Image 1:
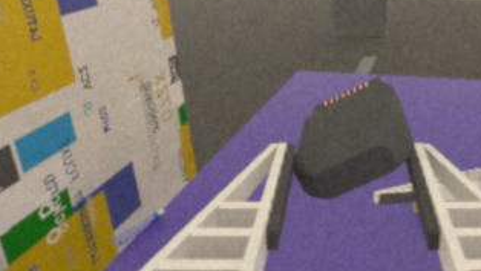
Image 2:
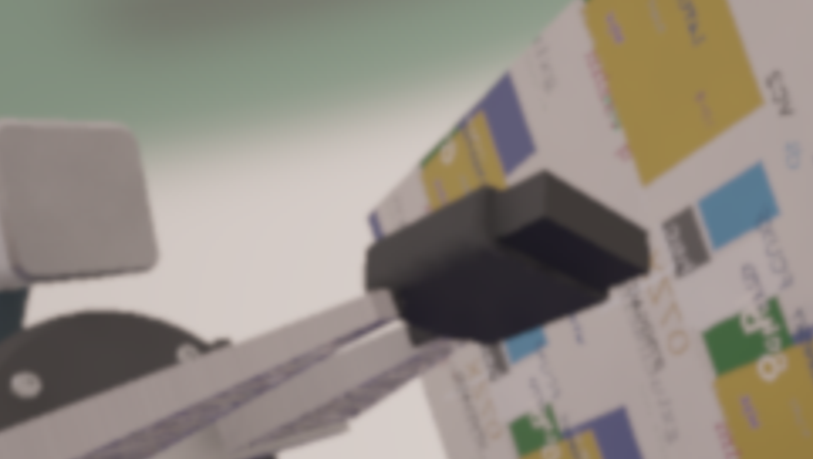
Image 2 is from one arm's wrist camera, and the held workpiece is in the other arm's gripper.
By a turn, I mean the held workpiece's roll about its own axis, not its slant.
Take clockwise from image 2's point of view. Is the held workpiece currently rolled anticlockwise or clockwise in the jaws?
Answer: clockwise

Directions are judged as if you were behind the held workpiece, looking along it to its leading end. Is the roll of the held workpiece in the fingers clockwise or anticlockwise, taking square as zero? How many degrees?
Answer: anticlockwise, 27°

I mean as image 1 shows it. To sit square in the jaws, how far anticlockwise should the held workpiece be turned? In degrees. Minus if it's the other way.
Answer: -27
